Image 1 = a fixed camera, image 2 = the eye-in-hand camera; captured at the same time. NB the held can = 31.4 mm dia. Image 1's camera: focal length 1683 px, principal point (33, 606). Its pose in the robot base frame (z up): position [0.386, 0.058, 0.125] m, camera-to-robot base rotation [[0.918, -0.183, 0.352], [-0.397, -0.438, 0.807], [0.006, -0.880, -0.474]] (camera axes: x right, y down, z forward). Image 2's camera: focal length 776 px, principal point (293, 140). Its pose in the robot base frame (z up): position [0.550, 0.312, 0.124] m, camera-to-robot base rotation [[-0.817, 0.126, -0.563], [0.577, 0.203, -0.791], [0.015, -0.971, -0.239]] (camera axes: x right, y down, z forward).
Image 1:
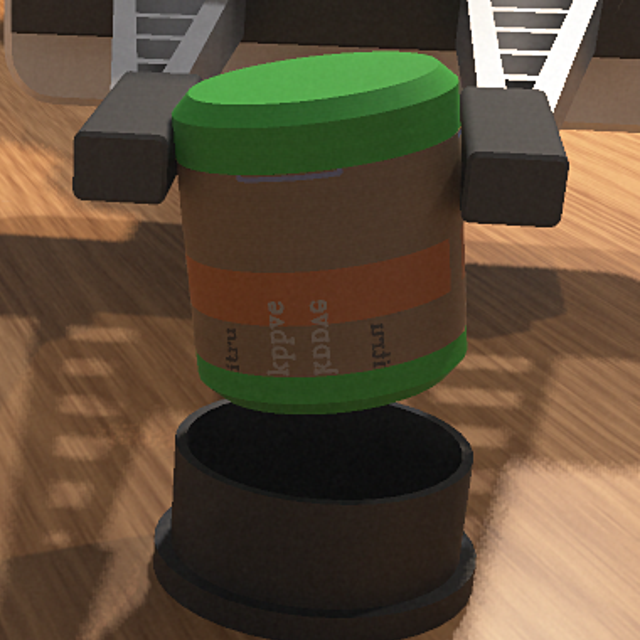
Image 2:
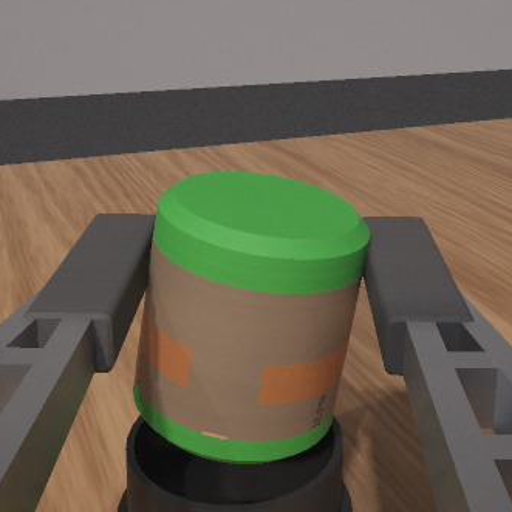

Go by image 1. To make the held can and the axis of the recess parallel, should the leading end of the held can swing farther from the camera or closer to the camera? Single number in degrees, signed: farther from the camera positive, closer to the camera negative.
1
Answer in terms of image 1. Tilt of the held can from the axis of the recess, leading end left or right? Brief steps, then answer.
Leading end at (331, 373)
30 mm back along its center line: (314, 117)
If it were straight, that would be at (356, 116)
The difference has a component of 41.6 px left
At about 9.11 px/mm, that's 41.6 / 9.11 = 4.6 mm
Its rear end leans asin(4.6 / 30) = 9° that way, so its leading end points right
Answer: Right
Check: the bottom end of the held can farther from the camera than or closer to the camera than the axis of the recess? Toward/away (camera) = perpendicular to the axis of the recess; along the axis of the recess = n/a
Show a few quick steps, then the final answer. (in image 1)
Image 1: leading end at (331, 373), recess at (322, 443)
Image 2: leading end at (232, 406), recess at (235, 436)
Let g be the gap along the axis, d the offset away from image 1's camera, and s the offset to the right in image 1
s ≈ 0.3 mm
In image 1 it looks 8.3 mm out along the axis: 0.92 g + 0.38 d = 8.3
In image 2 it looks 4.4 mm out along the axis: 0.82 g - 0.57 d + 0.03 s = 4.4
Solving: g = 7.7 mm, d = 3.3 mm
Answer: Farther
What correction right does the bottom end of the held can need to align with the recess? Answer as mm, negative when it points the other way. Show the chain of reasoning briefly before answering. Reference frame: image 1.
Leading end at (331, 373), recess at (322, 443)
Gap along the axis ≈ 7.7 mm
Pushed straight in, it lands at (325, 432)
Its miss has a component of 2.1 px right
Scale that way ≈ 8.41 px/mm
Offset = 2.1 / 8.41 = 0.2 mm
Answer: -0.2
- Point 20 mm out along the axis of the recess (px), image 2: (235, 324)
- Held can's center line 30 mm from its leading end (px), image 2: (262, 229)
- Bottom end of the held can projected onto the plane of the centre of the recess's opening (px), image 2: (232, 448)
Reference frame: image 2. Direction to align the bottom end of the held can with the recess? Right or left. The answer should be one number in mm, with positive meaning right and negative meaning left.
0.4
